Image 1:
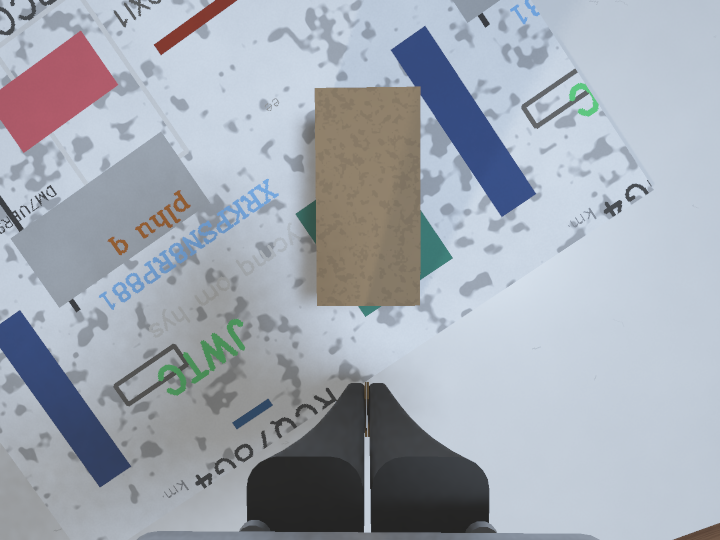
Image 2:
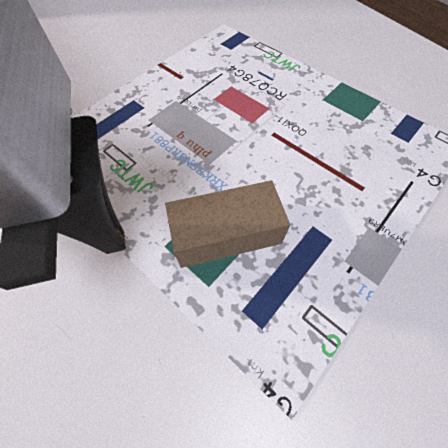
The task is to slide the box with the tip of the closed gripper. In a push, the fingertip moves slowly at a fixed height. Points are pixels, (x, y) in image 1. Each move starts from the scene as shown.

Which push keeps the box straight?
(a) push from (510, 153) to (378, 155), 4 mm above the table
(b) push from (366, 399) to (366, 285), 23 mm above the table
(b)

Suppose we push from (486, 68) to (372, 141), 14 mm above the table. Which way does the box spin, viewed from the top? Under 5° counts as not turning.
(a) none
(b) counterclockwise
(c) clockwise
b

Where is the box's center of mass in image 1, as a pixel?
(367, 203)

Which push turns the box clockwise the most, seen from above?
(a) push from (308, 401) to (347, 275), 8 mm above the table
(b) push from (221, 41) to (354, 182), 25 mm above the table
(b)

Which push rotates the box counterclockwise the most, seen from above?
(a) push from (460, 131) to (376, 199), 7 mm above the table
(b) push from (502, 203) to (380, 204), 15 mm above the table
(a)

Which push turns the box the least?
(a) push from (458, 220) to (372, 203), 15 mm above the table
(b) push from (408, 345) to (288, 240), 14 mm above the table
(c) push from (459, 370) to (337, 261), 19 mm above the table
(a)
